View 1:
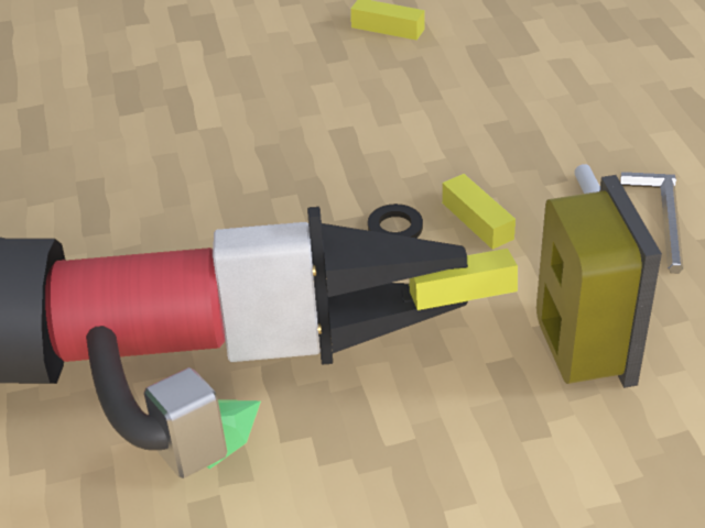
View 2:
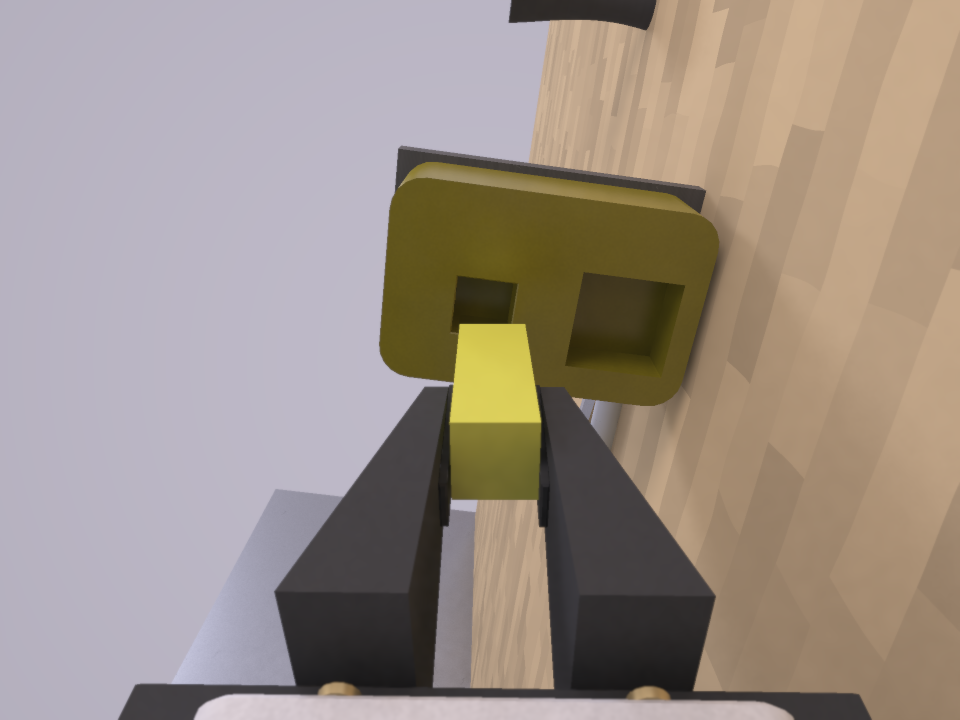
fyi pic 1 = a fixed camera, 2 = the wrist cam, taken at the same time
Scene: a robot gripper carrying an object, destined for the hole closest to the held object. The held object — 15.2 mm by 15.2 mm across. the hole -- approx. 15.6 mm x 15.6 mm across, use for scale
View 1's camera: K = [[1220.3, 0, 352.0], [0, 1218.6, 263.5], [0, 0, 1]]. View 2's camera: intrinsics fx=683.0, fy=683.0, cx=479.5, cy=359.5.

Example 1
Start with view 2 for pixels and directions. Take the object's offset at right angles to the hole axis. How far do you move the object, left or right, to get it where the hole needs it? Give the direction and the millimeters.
2.3 mm left
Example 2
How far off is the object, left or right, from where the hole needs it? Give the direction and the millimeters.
2.3 mm right
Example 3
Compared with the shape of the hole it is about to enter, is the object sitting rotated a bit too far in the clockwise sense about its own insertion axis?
No
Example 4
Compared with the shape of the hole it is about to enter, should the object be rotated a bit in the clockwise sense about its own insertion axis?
Yes
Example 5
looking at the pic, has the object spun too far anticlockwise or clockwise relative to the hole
anticlockwise
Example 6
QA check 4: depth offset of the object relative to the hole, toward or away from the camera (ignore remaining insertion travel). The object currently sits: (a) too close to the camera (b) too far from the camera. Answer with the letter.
b
